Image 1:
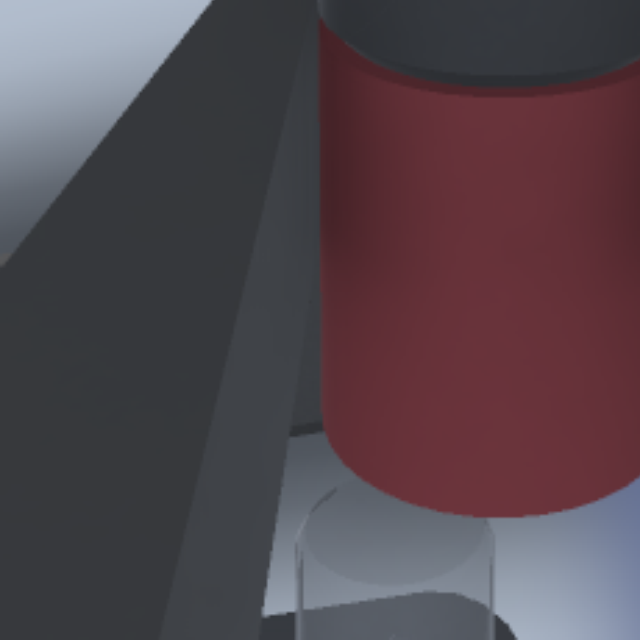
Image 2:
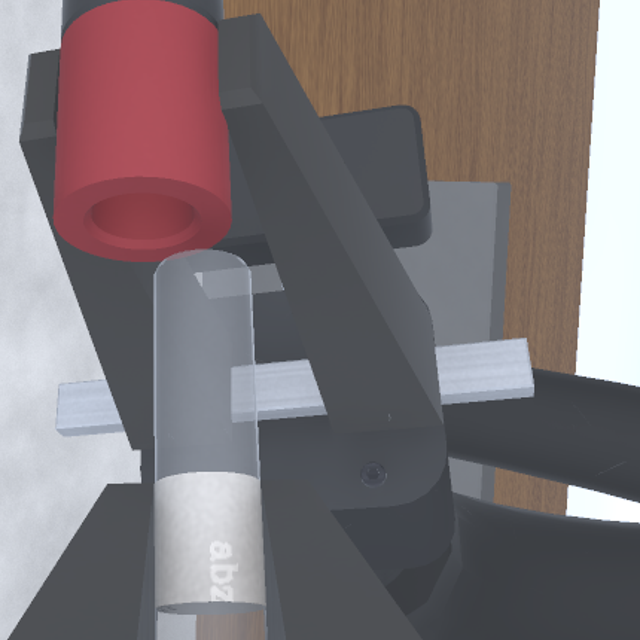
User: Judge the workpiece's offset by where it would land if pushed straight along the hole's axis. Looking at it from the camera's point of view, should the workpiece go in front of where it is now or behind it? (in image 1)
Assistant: behind
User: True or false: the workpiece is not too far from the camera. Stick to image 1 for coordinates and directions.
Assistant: True
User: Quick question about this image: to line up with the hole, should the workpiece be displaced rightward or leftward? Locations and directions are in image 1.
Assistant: It should be displaced rightward.
